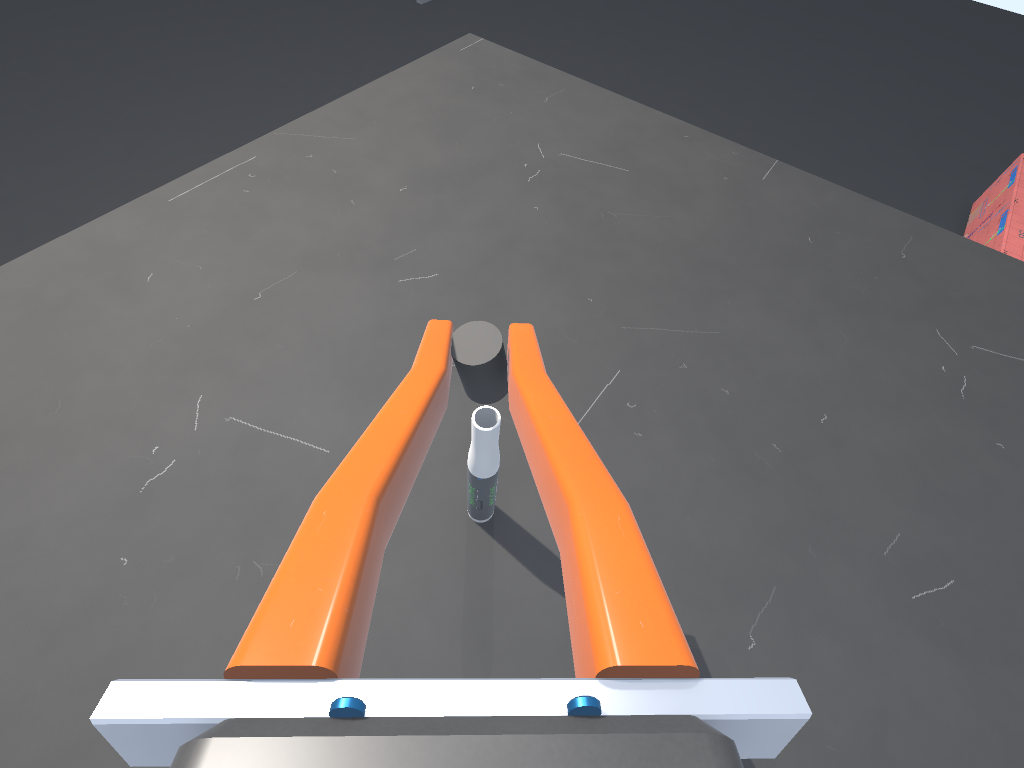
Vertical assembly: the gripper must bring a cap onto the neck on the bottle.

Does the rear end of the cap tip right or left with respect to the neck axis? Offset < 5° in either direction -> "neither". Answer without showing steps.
left
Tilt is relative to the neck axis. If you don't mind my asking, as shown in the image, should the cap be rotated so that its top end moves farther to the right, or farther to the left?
Its top end should move 10° farther to the right.
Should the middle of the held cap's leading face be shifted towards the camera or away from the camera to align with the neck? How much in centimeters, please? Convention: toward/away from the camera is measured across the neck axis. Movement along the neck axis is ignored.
towards, 0.3 cm
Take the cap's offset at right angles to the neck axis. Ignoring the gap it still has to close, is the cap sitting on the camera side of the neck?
No
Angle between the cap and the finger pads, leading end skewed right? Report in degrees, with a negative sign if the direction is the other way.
10
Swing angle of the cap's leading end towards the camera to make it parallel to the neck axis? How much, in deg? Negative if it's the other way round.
4
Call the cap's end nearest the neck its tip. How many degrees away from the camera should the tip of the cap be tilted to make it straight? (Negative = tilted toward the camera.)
-4°
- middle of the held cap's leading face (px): (487, 383)
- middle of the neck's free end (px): (486, 417)
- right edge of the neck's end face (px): (500, 418)
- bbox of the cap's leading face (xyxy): [464, 363, 510, 404]
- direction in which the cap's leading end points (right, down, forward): [0.10, 0.50, 0.86]
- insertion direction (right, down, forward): [-0.07, 0.56, 0.83]
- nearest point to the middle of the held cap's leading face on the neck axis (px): (487, 391)
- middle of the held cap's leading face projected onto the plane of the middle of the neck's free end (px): (485, 410)
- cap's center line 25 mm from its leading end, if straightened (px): (489, 342)
